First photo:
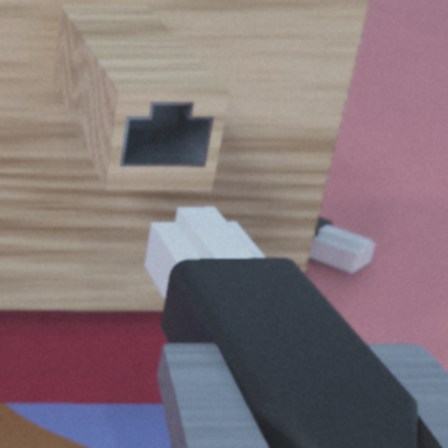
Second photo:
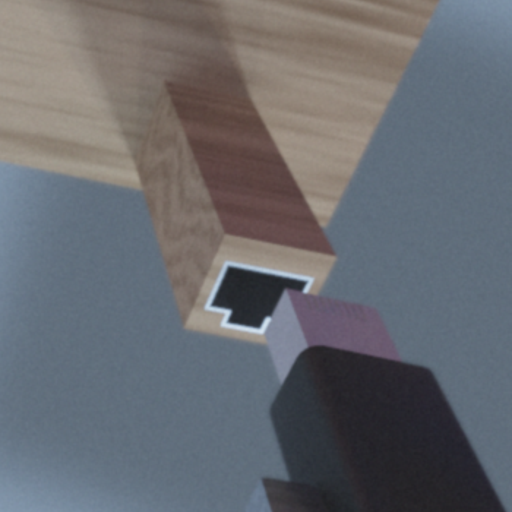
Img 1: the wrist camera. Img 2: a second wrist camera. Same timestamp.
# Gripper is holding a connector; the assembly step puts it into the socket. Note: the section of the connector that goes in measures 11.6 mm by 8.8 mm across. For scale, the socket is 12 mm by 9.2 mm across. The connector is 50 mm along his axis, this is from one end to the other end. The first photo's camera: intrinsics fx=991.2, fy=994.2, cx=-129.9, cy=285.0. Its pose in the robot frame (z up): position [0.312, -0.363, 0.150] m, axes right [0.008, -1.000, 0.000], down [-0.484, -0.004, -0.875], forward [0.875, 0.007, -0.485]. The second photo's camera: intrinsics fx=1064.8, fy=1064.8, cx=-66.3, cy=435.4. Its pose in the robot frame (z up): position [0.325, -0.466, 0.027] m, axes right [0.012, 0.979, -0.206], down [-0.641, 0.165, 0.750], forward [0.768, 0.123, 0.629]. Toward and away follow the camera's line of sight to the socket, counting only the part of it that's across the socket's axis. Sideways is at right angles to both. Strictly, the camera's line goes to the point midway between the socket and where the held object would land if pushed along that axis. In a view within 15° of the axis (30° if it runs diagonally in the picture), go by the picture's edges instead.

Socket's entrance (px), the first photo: (166, 141)
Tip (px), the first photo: (189, 243)
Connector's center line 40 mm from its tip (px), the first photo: (310, 415)
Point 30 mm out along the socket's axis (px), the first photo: (227, 228)
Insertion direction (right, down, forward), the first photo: [0.01, -0.48, 0.87]
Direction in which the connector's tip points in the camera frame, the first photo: [-0.03, -0.48, 0.88]
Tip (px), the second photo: (318, 319)
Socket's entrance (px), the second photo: (258, 293)
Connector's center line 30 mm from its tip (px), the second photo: (386, 482)
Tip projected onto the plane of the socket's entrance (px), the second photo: (283, 245)
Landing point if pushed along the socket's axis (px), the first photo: (157, 190)
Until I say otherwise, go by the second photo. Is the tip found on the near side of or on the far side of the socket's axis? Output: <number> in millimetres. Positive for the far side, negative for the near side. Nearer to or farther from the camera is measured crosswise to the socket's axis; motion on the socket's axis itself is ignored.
-5.7
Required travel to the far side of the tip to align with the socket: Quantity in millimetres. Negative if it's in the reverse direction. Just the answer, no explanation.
5.7
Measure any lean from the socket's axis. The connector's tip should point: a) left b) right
a
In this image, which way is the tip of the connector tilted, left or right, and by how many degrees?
Right, 2 degrees
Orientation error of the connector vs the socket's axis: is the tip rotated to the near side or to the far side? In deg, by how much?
Far side, 1°
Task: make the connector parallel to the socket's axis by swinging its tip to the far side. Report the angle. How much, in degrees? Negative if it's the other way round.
-1
